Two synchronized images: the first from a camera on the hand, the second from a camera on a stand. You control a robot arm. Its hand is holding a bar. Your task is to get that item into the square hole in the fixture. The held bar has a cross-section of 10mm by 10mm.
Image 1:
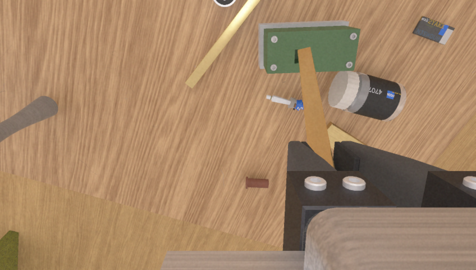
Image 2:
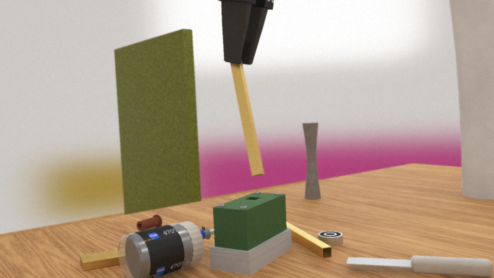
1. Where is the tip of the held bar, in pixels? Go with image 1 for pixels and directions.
(304, 54)

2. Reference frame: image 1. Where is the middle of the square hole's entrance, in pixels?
(301, 56)

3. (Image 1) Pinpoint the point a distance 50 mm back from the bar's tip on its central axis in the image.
(310, 88)

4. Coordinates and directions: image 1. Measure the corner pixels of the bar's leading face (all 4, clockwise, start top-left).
(297, 49), (310, 46), (312, 58), (299, 61)

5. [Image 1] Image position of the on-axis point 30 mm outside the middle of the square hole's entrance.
(310, 63)

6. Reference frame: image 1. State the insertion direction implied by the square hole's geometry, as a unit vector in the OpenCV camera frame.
[-0.01, -0.44, 0.90]

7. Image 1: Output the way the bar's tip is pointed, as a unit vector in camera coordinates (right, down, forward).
[0.12, -0.65, 0.75]

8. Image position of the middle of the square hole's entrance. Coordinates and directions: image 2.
(252, 198)

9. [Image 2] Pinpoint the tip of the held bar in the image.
(258, 174)

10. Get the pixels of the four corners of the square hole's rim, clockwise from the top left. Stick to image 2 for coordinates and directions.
(244, 199), (250, 196), (261, 197), (255, 200)

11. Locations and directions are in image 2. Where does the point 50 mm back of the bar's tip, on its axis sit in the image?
(248, 124)

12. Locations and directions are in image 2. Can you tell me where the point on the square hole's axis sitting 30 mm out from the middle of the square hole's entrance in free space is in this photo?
(251, 167)

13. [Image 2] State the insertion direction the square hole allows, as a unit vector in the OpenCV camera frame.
[0.04, 1.00, 0.08]

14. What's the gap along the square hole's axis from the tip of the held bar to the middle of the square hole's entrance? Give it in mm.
22.4 mm

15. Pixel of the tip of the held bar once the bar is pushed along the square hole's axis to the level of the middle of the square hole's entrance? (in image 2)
(259, 198)

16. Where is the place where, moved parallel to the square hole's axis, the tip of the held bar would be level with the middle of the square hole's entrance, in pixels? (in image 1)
(298, 49)

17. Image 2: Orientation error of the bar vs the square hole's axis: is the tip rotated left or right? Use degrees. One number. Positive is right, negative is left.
9

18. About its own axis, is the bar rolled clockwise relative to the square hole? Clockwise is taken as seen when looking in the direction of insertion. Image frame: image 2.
no

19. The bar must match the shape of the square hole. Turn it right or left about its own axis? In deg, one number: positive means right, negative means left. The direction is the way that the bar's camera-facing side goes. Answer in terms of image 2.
-15

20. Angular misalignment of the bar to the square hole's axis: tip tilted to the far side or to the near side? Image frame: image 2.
near side

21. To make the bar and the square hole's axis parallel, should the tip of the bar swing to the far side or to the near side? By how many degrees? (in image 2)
far side, 14 degrees

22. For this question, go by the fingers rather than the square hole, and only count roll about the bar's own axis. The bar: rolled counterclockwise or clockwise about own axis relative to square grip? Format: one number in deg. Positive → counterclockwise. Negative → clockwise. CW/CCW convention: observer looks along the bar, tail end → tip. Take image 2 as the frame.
17

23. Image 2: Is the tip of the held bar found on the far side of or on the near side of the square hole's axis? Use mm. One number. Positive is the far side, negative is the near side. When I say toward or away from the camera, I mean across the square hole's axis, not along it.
-0.4

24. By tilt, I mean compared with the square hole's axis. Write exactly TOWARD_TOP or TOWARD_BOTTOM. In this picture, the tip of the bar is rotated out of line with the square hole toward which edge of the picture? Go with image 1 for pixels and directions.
TOWARD_TOP
